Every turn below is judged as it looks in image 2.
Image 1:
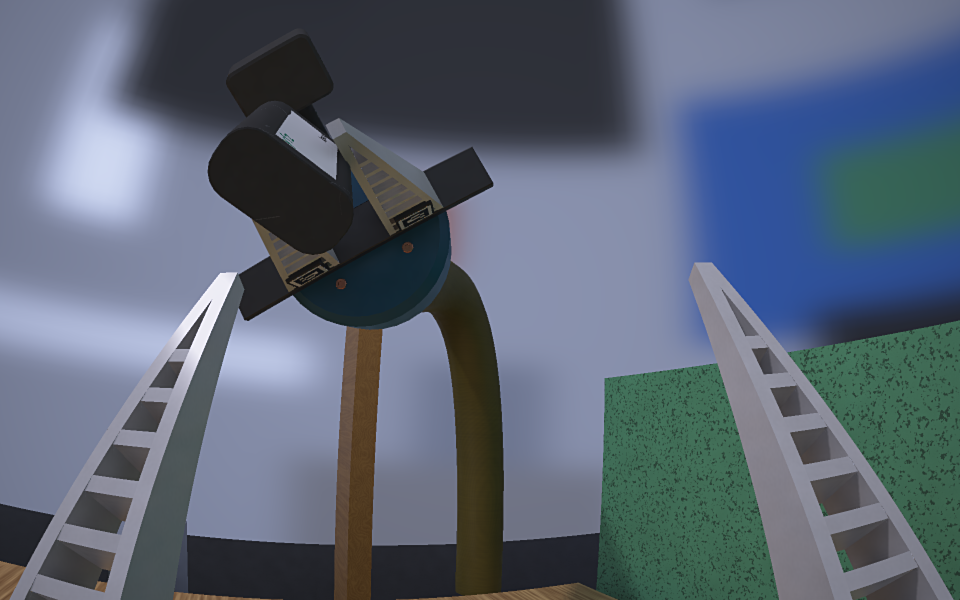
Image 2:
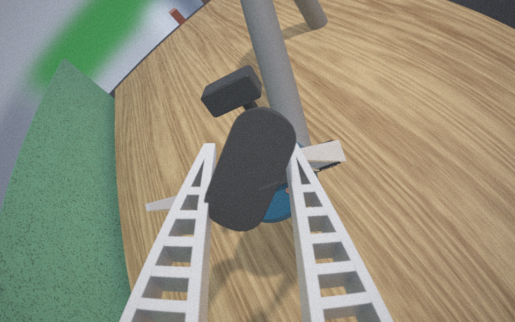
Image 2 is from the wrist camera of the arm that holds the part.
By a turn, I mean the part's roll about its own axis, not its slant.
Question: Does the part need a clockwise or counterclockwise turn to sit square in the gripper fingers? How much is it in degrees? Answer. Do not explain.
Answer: counterclockwise, 24°

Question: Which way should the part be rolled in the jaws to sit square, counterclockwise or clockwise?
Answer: counterclockwise
